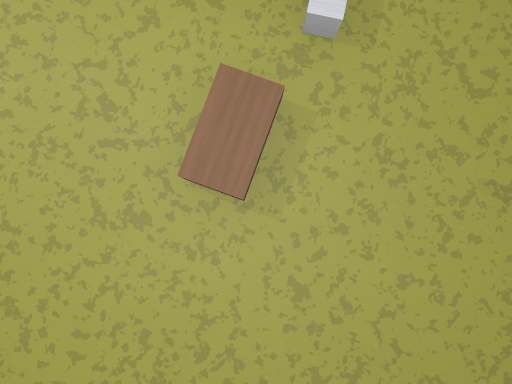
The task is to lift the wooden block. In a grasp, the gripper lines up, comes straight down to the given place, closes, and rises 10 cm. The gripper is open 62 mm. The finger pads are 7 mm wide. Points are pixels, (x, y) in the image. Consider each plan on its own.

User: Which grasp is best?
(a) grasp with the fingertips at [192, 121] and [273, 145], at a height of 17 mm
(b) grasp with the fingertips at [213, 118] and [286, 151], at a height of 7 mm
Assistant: (a)
